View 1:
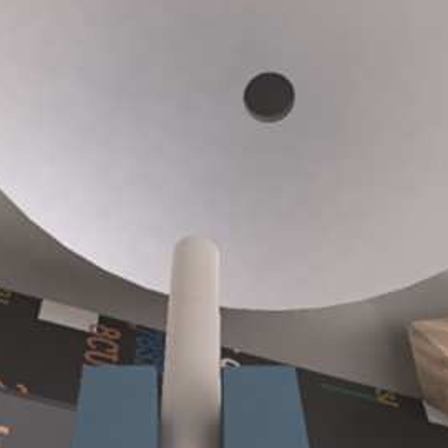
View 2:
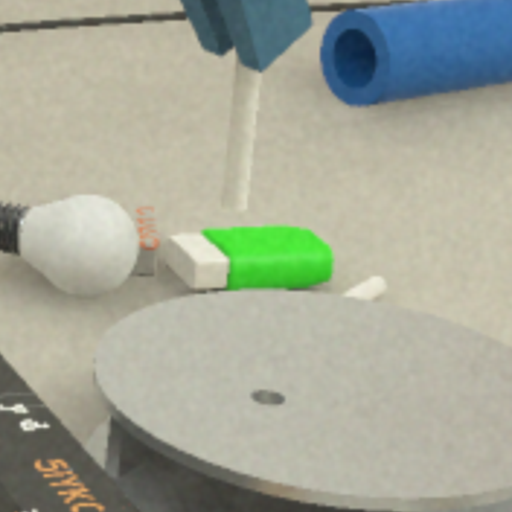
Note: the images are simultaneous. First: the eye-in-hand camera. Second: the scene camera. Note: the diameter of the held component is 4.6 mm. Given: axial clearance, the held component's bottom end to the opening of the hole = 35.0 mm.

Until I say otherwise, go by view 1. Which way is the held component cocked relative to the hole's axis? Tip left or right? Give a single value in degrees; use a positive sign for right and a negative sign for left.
+1

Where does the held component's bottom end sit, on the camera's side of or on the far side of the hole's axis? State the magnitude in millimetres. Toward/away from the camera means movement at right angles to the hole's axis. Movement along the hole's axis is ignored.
far side, 4.6 mm
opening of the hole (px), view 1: (269, 97)
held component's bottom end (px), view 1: (195, 256)
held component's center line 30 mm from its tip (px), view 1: (190, 422)
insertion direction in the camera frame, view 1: [0.00, -0.47, 0.89]
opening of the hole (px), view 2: (268, 397)
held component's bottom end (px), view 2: (233, 206)
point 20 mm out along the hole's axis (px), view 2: (282, 296)
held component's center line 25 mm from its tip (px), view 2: (247, 71)
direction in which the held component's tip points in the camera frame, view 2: [-0.08, 0.93, 0.35]
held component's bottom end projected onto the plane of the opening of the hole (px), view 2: (211, 385)
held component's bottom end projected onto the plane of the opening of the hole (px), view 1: (194, 142)

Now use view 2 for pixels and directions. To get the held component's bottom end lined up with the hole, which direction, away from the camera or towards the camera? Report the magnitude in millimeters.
towards, 2.2 mm
